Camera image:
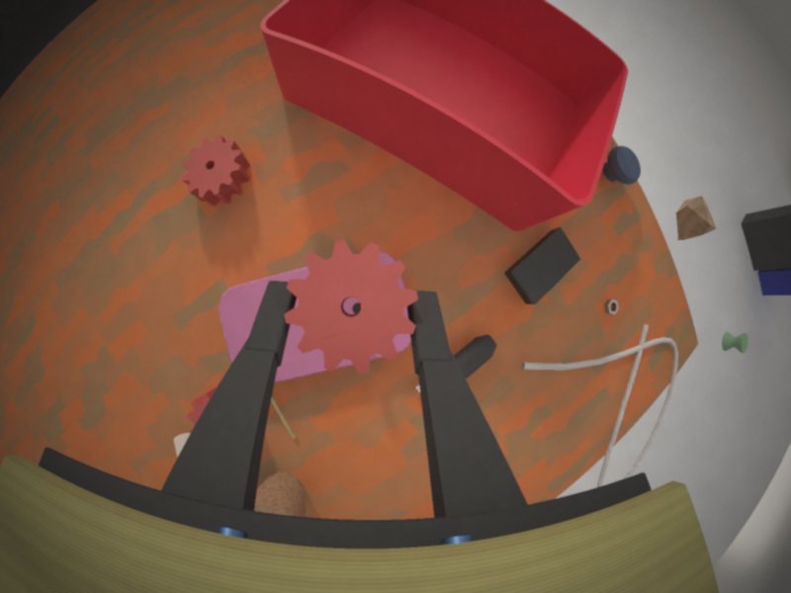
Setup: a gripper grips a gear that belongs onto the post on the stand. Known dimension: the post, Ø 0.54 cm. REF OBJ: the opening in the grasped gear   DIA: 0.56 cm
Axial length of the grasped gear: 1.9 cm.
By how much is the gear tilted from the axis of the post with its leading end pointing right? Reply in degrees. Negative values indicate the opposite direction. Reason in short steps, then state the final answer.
Leading end at (351, 305)
10 mm back along its center line: (351, 306)
If it were straight, that would be at (351, 306)
The difference has a component of 0.0 px left
At about 3.32 px/mm, that's 0.0 / 3.32 = 0.0 mm
Its rear end leans asin(0.0 / 10) = 0° that way
Answer: 0
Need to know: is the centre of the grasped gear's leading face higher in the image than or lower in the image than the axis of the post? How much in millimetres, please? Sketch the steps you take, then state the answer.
Leading end at (351, 305), post at (358, 308)
Gap along the axis ≈ 34.6 mm
Pushed straight on, it lands at (352, 304)
Its miss has a component of 4.5 px toward the top of the picture
Scale that way ≈ 2.29 px/mm
Offset = 4.5 / 2.29 = 2.0 mm
Answer: Higher, 2.0 mm
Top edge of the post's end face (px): (358, 303)
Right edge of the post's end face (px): (363, 308)
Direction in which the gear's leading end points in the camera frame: [-0.12, 0.01, 0.99]
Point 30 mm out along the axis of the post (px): (358, 311)
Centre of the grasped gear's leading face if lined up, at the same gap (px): (358, 311)
